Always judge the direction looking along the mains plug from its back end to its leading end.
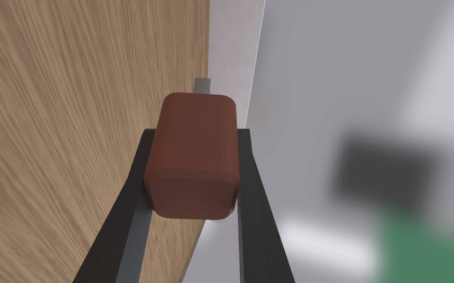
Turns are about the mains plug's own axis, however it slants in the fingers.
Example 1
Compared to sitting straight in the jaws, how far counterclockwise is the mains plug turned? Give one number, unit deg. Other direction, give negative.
-4
